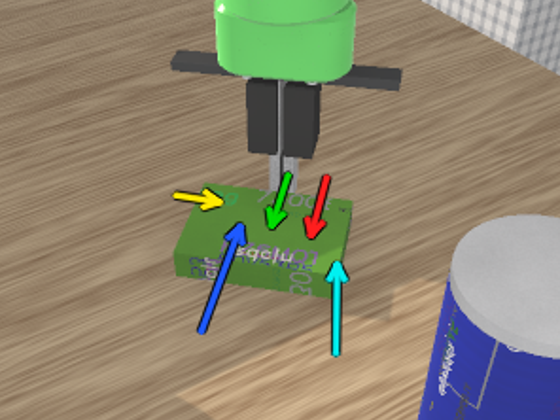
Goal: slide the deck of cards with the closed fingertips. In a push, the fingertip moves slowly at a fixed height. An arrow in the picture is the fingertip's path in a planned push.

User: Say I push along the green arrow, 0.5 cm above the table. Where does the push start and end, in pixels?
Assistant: From (288, 174) to (271, 225)

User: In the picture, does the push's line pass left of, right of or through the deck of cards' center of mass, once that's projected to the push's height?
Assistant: Through it

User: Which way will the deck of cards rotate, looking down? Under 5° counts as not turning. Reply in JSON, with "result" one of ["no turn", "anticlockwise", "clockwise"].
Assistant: {"result": "no turn"}
